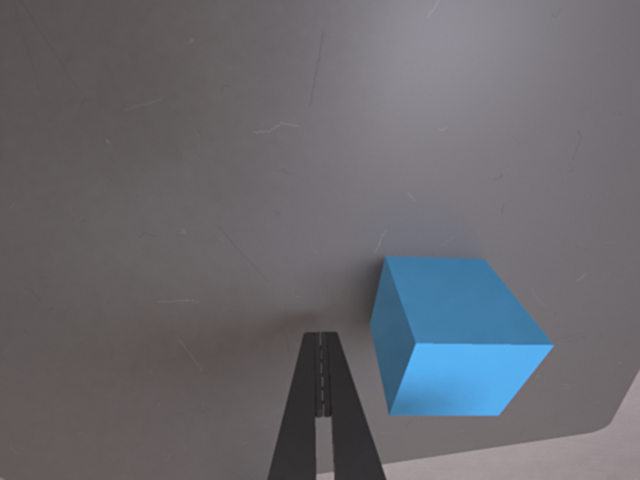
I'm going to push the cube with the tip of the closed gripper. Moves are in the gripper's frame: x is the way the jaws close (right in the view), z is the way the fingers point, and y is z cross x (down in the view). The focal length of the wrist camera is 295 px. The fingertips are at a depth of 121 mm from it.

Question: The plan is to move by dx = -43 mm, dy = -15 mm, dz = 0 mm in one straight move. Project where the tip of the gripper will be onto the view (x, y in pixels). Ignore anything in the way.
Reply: [207, 311]

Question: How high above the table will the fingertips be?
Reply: 15 mm

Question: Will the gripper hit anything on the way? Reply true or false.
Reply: false
